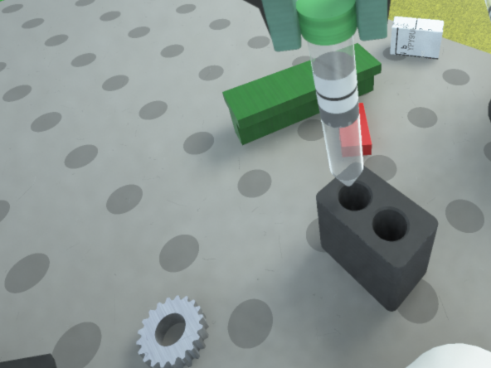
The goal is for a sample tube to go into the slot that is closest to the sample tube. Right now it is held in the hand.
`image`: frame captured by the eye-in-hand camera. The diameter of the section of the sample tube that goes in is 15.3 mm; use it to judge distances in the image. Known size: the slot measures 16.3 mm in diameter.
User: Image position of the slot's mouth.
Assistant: x=354, y=195

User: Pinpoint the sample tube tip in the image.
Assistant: x=348, y=182

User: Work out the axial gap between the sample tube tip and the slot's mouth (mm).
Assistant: 10 mm

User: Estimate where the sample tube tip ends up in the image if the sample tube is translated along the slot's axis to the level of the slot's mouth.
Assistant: x=348, y=194

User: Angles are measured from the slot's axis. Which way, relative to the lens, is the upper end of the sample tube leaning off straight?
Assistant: Toward the lens

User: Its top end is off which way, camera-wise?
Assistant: Toward the camera.

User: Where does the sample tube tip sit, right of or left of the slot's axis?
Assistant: Left

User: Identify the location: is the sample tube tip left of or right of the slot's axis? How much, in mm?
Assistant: Left, 3 mm

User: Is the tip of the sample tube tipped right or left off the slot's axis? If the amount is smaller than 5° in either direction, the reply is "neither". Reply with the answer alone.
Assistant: neither

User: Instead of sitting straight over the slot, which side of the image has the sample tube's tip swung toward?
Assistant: Right
